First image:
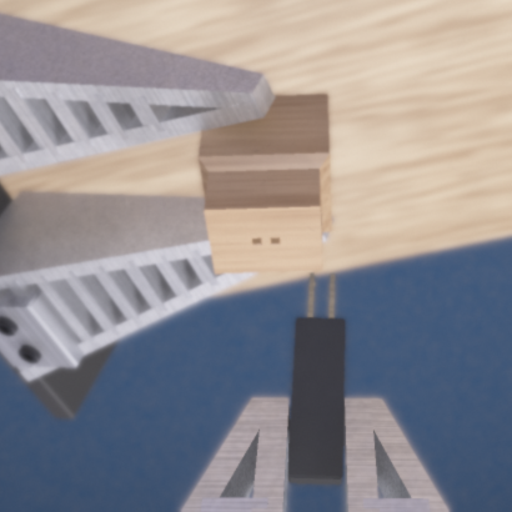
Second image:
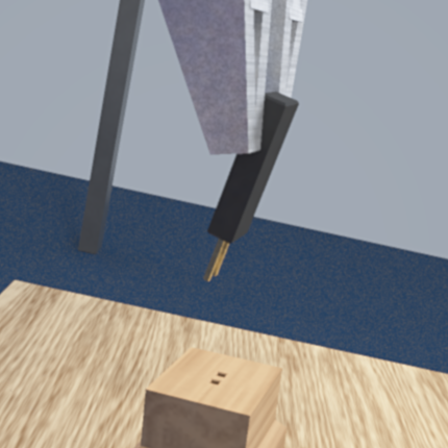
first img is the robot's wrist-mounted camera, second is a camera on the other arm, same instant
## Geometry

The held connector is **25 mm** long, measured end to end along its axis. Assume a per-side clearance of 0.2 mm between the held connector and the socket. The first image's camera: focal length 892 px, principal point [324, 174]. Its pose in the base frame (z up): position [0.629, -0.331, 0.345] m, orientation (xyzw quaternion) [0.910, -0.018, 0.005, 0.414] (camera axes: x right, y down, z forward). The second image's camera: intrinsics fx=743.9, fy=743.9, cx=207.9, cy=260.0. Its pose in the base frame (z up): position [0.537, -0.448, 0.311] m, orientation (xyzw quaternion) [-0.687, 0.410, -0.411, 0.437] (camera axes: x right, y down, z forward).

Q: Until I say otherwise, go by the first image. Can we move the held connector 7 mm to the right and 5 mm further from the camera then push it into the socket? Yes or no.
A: No. That move goes the wrong way. Swing the held connector's rear end 16° nearer to the camera, pivoting on its tip. Shift the held connector 7 mm to the left and 5 mm further from the camera. Then push it straight in.

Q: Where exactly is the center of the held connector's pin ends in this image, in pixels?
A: [322, 273]

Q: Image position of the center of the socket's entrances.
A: [265, 241]

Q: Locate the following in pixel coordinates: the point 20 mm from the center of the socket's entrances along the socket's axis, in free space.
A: [259, 363]

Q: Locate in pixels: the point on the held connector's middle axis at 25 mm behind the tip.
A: [315, 479]

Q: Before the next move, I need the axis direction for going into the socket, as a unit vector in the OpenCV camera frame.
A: [-0.01, -0.68, 0.73]

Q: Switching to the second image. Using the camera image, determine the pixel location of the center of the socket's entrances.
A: [217, 378]

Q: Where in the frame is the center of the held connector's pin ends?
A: [210, 276]

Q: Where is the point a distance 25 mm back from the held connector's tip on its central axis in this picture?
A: [279, 98]

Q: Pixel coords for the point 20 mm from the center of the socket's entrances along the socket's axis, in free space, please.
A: [236, 221]

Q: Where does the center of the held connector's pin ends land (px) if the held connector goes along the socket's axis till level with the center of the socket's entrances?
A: [202, 349]

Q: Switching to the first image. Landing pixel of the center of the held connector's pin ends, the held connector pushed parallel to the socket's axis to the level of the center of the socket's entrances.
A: [321, 214]
